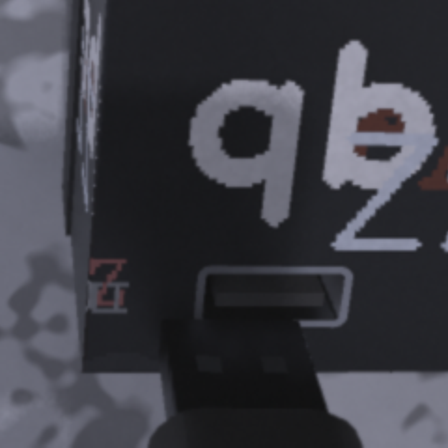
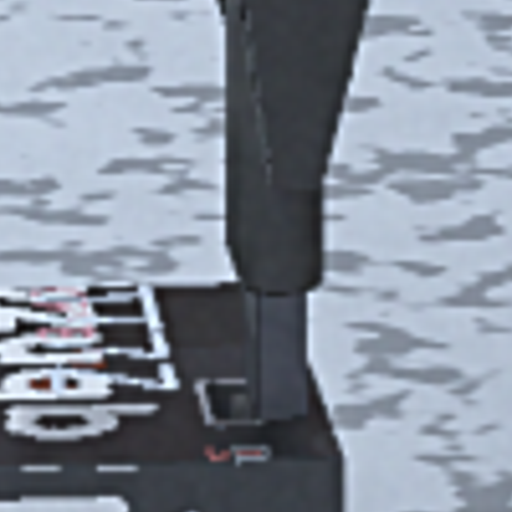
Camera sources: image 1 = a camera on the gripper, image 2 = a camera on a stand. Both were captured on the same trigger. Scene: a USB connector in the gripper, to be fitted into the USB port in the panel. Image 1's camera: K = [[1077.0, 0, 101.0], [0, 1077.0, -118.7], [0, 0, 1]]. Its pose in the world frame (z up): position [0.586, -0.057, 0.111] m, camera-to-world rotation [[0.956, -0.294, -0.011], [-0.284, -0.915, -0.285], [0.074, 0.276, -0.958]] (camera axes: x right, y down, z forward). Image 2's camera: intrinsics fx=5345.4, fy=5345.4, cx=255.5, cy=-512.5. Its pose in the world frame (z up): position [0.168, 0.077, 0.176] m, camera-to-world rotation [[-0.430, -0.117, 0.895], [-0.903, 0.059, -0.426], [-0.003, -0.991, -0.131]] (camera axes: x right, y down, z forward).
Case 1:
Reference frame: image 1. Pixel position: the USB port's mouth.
(273, 296)
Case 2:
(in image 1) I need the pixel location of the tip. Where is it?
(228, 340)
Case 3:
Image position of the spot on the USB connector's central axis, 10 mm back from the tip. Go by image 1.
(248, 427)
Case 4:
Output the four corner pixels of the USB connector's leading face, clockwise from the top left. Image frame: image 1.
(161, 316), (300, 318), (295, 362), (157, 361)
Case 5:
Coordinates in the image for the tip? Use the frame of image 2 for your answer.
(275, 399)
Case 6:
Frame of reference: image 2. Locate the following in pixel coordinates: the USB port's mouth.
(234, 402)
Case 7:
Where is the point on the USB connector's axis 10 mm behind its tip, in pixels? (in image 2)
(274, 291)
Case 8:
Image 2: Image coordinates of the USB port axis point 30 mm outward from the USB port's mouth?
(233, 75)
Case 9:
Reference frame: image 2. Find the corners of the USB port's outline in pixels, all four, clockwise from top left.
(202, 383), (254, 381), (267, 422), (214, 424)
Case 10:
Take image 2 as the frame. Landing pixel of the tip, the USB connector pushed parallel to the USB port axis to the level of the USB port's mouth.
(275, 414)
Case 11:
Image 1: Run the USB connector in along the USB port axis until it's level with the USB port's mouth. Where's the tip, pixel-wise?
(225, 328)
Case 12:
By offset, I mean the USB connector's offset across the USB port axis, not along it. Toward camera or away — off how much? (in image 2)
4 mm toward the camera.
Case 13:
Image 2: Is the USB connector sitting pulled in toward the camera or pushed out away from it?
Pulled in toward the camera, 4 mm.
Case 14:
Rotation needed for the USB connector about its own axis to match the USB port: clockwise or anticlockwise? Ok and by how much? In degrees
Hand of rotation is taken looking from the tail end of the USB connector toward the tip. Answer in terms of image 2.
1 degree clockwise
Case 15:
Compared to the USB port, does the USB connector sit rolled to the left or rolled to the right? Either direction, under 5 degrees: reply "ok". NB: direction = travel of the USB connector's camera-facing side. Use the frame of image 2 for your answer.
ok
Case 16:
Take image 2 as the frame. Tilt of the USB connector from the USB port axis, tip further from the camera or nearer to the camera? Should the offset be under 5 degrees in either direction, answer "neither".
neither
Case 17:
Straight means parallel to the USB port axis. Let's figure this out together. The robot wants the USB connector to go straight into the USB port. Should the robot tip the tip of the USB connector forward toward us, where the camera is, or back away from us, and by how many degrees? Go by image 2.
Forward toward us, 2 degrees.
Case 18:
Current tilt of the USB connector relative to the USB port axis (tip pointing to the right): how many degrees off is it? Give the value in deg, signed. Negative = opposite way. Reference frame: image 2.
0
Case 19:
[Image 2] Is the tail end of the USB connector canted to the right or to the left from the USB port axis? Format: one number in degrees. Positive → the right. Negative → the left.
0
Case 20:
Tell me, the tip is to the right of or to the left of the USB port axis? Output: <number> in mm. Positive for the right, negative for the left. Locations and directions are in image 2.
+4
